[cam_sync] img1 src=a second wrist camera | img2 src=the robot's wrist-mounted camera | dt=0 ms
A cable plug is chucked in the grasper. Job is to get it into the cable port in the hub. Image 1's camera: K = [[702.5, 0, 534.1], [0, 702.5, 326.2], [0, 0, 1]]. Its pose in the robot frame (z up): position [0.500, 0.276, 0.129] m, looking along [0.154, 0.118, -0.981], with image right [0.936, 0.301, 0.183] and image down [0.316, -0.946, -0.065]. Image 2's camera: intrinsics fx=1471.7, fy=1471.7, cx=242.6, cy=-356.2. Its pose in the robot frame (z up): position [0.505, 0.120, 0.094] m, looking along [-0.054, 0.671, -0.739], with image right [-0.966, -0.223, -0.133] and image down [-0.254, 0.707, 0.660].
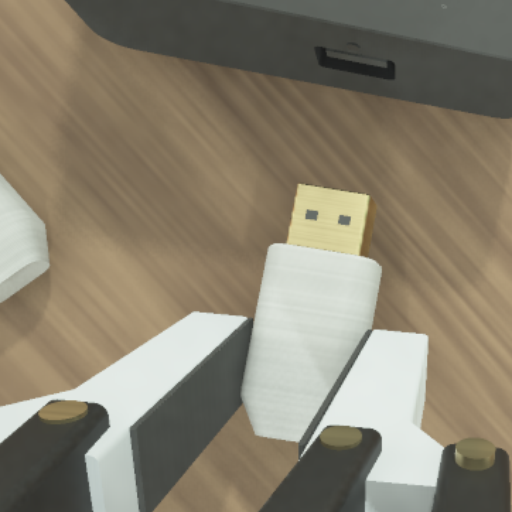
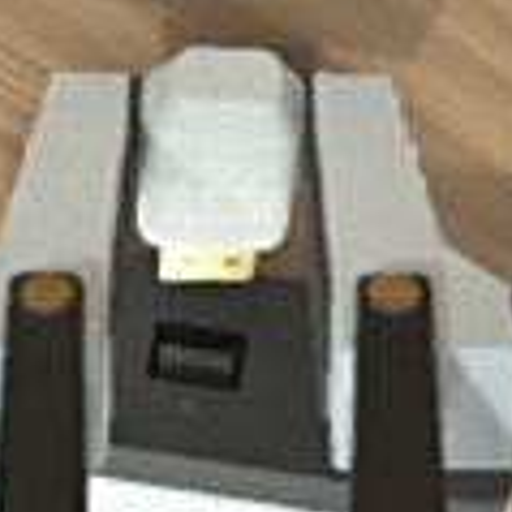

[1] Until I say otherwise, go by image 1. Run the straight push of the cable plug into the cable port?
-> No. Twist the cable plug 8° clockwise, as seen from its tail end. Shift the cable plug 4.5 mm towards the camera. Then slide it straight in.
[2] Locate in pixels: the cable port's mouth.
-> (356, 63)
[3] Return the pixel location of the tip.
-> (338, 194)
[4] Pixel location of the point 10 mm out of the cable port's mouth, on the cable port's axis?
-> (347, 122)
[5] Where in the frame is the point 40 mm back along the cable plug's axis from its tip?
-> (294, 429)
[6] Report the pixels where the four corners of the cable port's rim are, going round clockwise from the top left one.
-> (313, 45), (394, 61), (395, 81), (319, 66)
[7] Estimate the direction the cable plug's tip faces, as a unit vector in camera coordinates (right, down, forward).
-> [0.15, -0.98, 0.09]
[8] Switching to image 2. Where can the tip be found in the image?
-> (207, 250)
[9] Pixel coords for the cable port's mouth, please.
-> (196, 355)
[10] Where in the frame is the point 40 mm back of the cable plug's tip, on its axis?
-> (227, 82)
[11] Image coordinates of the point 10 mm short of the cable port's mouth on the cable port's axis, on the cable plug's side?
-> (198, 323)
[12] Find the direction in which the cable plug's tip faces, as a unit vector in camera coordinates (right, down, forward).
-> [-0.07, 0.74, 0.67]
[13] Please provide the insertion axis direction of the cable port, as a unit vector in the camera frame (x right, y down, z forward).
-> [-0.04, 0.74, 0.67]
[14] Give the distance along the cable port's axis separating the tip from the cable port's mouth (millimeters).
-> 21.1 mm
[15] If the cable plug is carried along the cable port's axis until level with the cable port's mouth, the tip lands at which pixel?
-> (203, 322)
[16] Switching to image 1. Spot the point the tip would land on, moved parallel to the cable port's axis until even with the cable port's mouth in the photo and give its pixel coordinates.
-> (356, 74)
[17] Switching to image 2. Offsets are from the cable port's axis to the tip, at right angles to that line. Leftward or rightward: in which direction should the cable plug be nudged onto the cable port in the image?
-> Leftward
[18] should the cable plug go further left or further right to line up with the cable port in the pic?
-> further left
